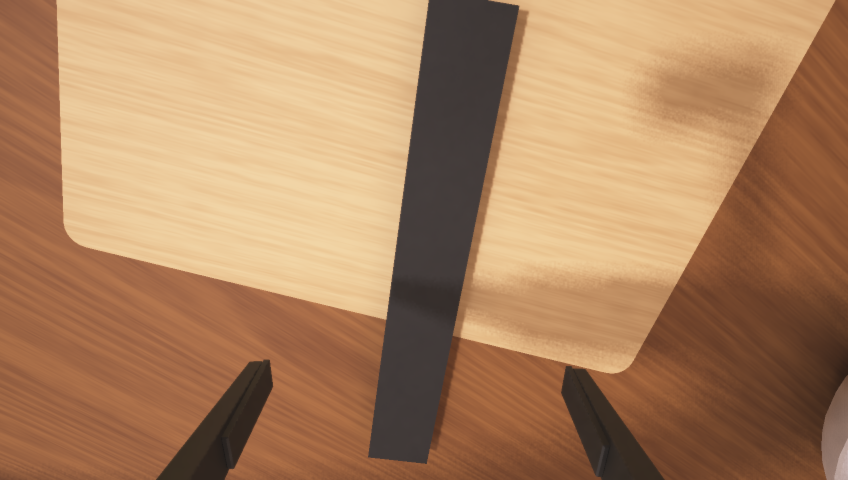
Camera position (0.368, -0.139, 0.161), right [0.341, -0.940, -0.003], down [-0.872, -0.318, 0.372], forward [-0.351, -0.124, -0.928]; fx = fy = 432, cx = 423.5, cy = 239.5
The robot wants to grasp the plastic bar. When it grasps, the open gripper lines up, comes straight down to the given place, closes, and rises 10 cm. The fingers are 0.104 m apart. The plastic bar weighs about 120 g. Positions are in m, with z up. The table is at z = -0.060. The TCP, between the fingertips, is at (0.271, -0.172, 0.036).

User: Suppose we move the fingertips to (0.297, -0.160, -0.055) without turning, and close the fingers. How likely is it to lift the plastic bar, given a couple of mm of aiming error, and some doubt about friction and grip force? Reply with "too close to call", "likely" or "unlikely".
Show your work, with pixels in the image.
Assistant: Open fingertips: (317, 215) and (514, 220)
Their height above the table: 0.005 m
Way in: clear.
The fingers overlap it by 0.008 m from their tips.
Width at the pads: 0.038 m
Once gripped, the pads press on it head-on.
Weight: about 120 g
Center of mass: (427, 273), 0.032 m horizontally from the middle of where it's gripped
The pads can hold that.
Answer: likely
